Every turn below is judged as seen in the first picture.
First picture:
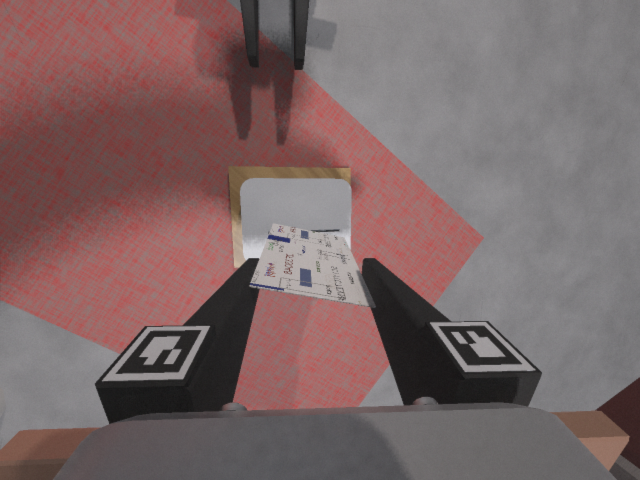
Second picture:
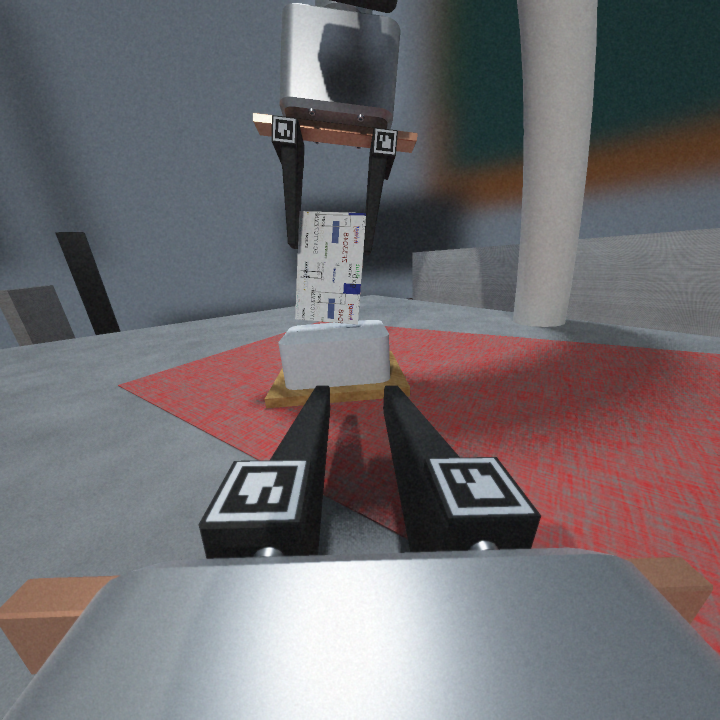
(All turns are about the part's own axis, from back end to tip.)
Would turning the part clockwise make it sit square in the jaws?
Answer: no
